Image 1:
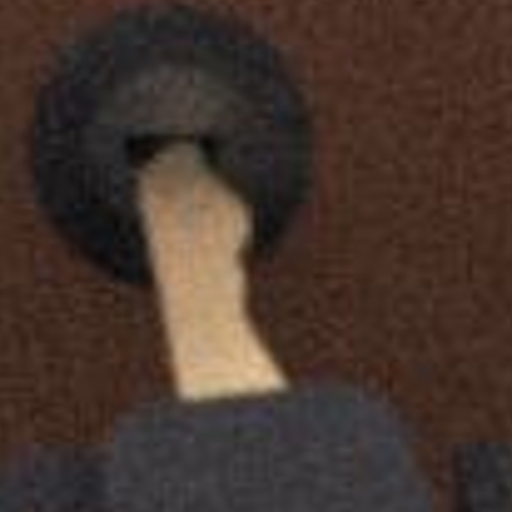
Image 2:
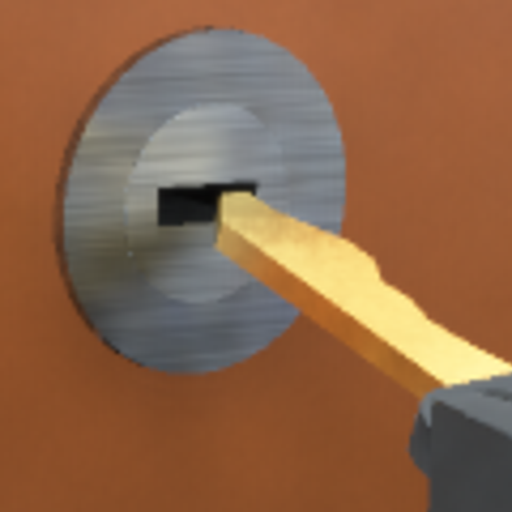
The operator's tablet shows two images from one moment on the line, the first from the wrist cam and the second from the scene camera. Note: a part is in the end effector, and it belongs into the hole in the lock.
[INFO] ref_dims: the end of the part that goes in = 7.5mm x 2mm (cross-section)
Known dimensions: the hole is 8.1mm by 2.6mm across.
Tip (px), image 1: (181, 155)
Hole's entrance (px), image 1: (170, 149)
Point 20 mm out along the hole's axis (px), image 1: (167, 249)
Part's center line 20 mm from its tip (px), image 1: (224, 342)
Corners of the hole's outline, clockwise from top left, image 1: (120, 133), (221, 133), (221, 165), (120, 166)
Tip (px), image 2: (230, 206)
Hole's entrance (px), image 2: (207, 203)
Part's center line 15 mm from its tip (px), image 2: (378, 314)
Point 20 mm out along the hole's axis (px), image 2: (385, 258)
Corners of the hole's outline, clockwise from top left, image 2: (158, 187), (257, 180), (254, 219), (156, 226)
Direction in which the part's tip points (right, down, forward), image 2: [-0.64, -0.55, 0.53]
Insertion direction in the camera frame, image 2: [-0.56, -0.30, 0.77]
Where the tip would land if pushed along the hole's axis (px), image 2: (217, 202)
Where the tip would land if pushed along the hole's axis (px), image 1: (181, 149)
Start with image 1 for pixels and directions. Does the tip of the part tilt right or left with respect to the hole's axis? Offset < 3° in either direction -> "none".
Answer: Left
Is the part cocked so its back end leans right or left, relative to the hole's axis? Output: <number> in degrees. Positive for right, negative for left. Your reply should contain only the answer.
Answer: 9
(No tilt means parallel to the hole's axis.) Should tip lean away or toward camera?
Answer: away
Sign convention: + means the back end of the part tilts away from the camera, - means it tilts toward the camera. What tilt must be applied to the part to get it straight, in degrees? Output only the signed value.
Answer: -18
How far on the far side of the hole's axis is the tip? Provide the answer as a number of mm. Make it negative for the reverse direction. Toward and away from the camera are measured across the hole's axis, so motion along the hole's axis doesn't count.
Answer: -0.1
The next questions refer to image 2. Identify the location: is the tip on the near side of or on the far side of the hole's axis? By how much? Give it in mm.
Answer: 0.8 mm to the far side
